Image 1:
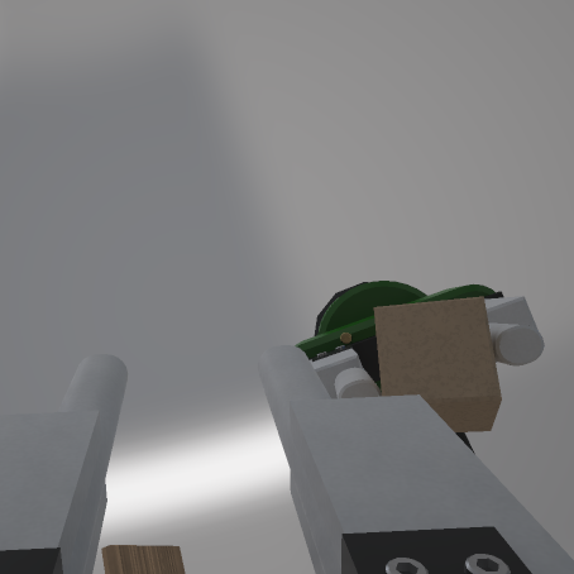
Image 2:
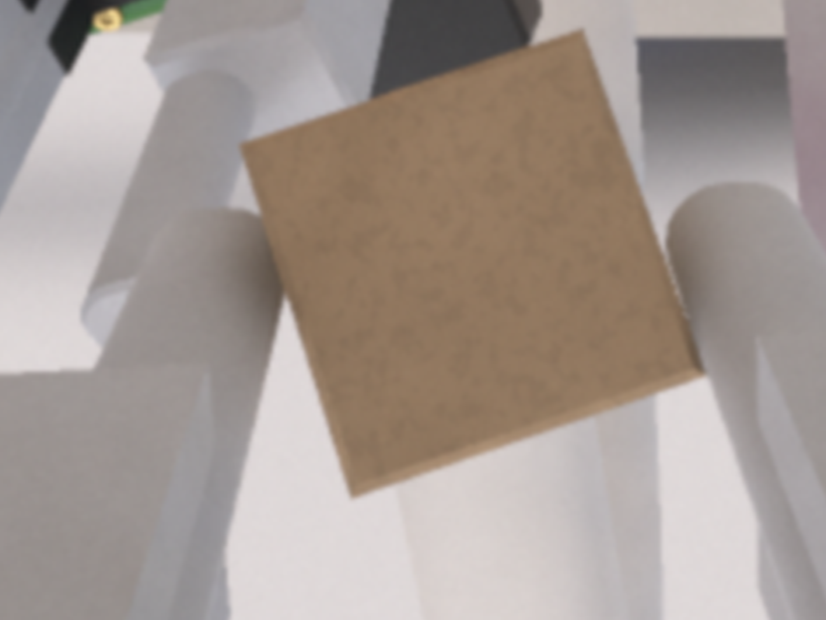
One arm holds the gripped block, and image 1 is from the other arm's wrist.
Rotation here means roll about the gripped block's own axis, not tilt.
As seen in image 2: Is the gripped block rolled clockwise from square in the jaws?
No
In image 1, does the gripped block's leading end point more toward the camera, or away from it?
Toward
